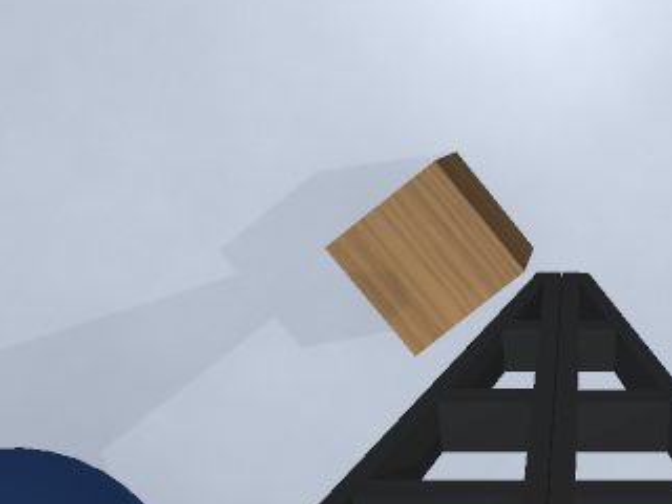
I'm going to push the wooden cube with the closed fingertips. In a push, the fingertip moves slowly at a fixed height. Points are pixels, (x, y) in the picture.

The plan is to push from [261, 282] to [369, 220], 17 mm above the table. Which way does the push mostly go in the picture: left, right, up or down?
right

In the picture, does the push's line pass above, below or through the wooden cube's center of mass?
Above it

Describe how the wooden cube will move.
It slides, and turns clockwise by about 20° (seen from above).
